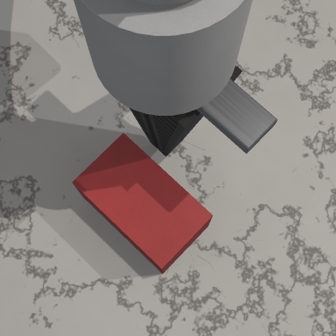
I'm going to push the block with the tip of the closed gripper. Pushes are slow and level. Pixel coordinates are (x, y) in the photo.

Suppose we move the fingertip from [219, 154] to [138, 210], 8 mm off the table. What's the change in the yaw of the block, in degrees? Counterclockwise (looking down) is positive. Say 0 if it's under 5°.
0
